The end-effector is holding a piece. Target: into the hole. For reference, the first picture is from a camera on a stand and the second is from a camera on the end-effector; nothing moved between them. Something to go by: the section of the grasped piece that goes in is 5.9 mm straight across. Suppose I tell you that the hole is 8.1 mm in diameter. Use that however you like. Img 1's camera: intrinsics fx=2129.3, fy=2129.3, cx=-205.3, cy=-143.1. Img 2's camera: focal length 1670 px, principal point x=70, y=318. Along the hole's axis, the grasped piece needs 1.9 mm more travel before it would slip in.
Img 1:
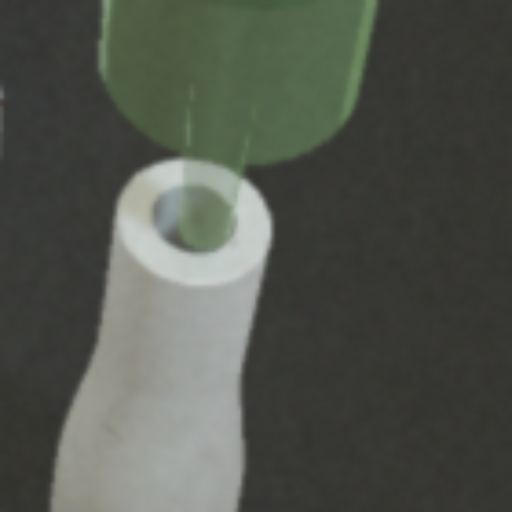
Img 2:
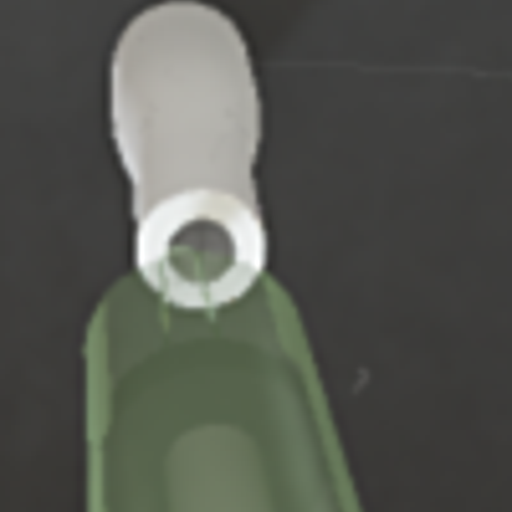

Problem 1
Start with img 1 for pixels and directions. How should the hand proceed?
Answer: Shift the piece 1.1 mm to the left and 2.4 mm further from the camera. Then push it straight in.
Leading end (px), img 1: x=204, y=229
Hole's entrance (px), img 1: x=193, y=218
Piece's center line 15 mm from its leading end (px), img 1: x=219, y=127
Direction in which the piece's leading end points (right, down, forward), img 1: [0.04, 0.73, 0.68]
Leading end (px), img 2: x=179, y=264
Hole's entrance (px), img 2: x=201, y=251
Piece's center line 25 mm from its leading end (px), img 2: x=196, y=359
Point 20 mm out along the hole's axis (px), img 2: x=210, y=327
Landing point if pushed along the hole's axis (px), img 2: x=179, y=257
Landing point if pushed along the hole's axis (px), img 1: x=201, y=241
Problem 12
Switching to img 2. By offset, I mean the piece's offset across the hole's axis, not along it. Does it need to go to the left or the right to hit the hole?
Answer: right
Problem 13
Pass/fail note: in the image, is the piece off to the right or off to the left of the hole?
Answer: Off to the left
